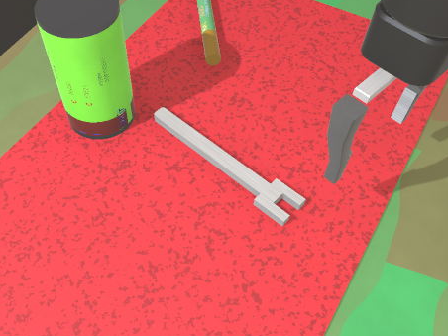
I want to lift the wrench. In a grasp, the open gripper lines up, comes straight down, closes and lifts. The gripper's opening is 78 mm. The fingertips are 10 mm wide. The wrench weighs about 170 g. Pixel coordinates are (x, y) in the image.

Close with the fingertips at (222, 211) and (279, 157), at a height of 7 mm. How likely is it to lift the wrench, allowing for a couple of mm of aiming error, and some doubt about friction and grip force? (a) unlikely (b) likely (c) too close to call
c
